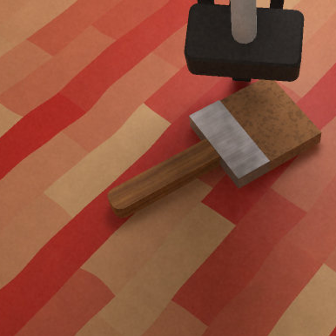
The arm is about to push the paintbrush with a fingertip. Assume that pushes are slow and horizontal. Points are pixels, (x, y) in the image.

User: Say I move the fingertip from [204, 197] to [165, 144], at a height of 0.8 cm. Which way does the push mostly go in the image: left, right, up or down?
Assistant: up

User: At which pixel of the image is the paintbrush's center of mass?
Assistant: [227, 143]

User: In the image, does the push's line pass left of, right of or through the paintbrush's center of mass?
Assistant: Left of it

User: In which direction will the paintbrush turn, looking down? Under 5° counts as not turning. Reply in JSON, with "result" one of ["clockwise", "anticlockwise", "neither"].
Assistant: {"result": "clockwise"}
